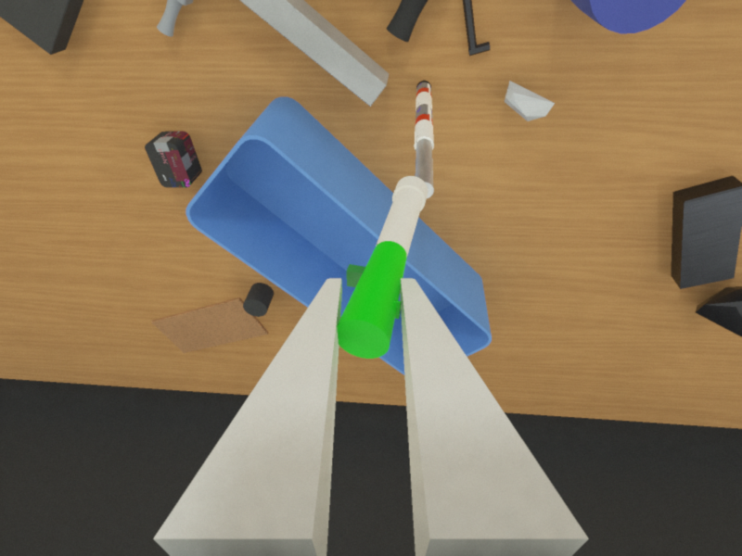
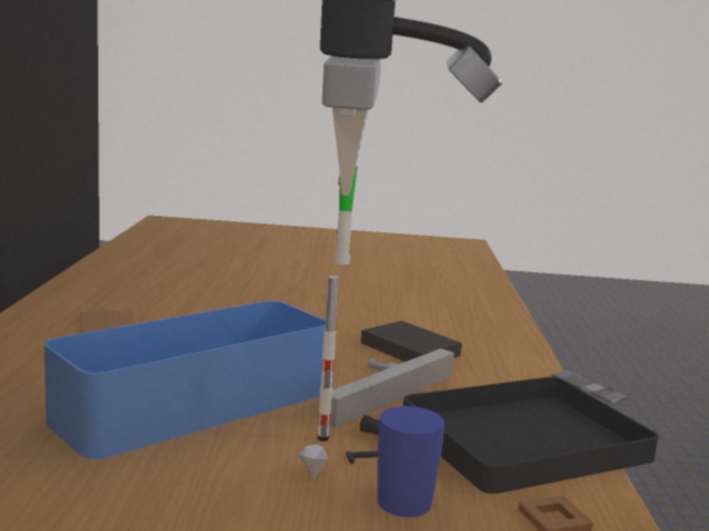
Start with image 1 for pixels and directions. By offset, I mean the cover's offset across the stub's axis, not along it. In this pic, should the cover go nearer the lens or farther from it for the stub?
Farther
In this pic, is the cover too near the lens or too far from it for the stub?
Too near
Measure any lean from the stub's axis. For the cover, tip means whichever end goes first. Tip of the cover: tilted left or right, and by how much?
Right by 8°
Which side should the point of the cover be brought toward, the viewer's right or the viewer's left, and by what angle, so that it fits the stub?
The viewer's left, 8°
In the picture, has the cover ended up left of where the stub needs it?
Yes
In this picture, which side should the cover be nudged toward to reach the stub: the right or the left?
It should be nudged toward the right.
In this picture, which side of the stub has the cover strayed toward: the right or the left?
It has strayed toward the left.
